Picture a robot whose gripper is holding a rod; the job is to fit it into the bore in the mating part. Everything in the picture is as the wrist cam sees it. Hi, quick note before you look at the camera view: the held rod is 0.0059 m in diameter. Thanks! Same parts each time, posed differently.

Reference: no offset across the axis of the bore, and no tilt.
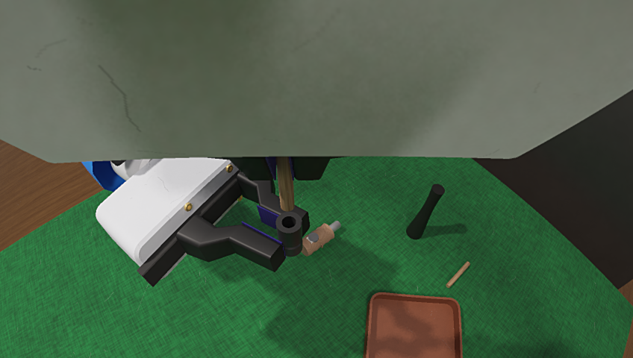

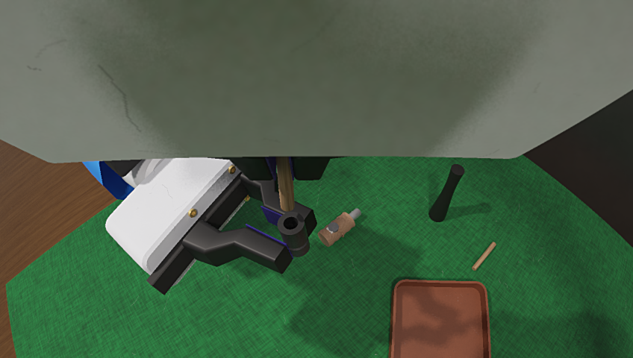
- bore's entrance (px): (290, 223)
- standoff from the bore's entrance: 7.5 mm

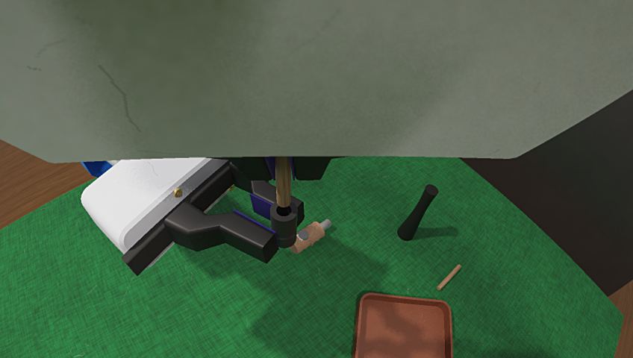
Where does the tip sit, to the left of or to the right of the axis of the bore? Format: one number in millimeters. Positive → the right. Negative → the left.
0.0
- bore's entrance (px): (283, 210)
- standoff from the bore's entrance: 2.6 mm

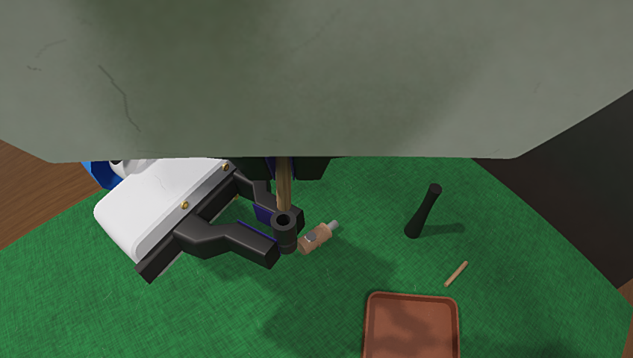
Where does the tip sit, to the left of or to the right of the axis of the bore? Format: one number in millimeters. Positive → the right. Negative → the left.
0.9
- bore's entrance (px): (283, 219)
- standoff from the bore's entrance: 11.8 mm

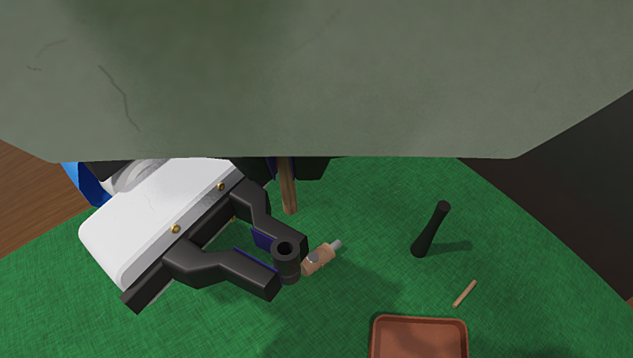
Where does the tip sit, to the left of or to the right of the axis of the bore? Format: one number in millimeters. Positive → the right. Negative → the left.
3.6
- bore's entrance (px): (285, 248)
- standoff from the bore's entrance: 5.4 mm

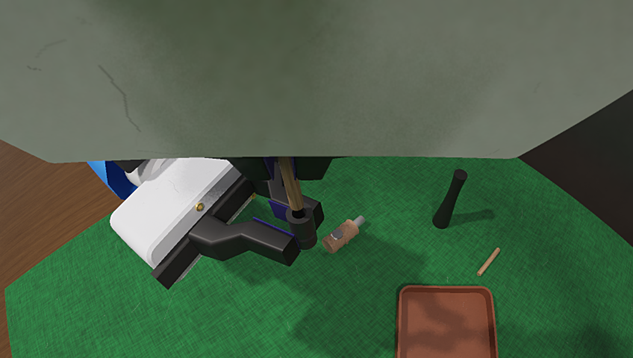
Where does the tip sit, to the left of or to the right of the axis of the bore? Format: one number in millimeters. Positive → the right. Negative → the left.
-0.1
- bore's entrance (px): (299, 212)
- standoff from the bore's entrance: 4.9 mm

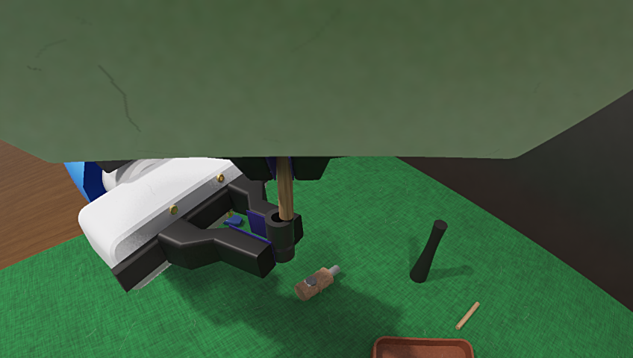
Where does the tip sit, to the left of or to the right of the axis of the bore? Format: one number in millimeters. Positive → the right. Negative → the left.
3.1
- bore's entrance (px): (278, 217)
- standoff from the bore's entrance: 0.5 mm
